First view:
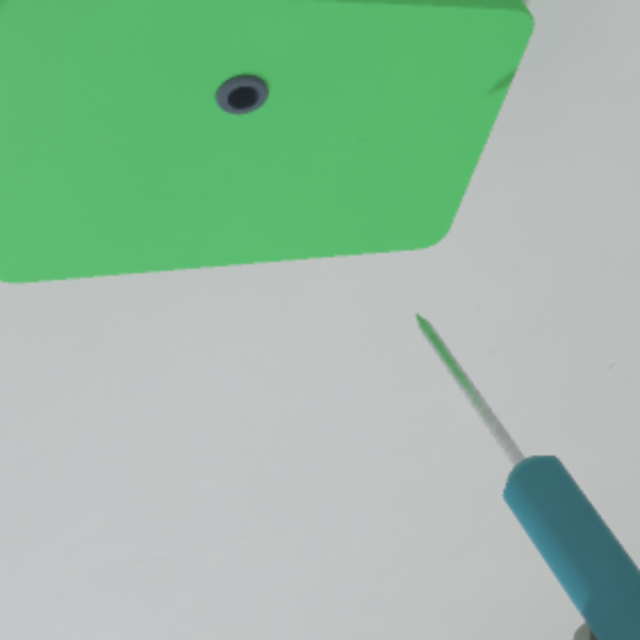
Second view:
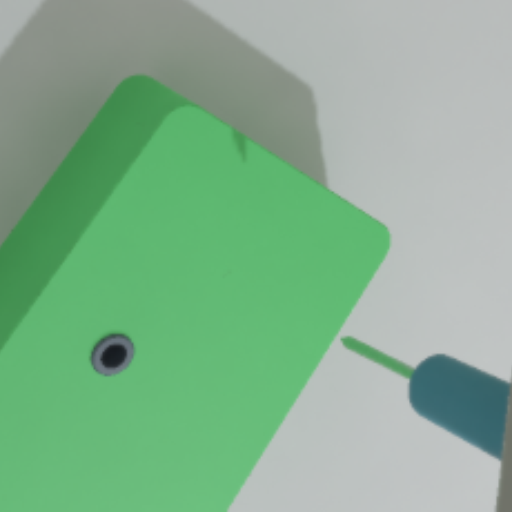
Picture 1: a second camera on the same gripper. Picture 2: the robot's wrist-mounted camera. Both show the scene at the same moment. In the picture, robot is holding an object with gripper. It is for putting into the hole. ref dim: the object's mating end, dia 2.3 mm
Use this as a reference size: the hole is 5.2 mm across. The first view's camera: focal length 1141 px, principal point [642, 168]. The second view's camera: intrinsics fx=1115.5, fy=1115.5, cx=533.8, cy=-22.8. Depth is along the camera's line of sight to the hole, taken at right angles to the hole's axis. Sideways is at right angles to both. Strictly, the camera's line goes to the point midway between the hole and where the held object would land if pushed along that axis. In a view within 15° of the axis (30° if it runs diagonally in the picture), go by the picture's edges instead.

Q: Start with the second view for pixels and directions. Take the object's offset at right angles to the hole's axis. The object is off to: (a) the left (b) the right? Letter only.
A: b
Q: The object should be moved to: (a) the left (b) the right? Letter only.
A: a
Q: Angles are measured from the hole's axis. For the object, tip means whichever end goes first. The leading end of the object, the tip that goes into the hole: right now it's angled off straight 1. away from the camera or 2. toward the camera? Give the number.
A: 1
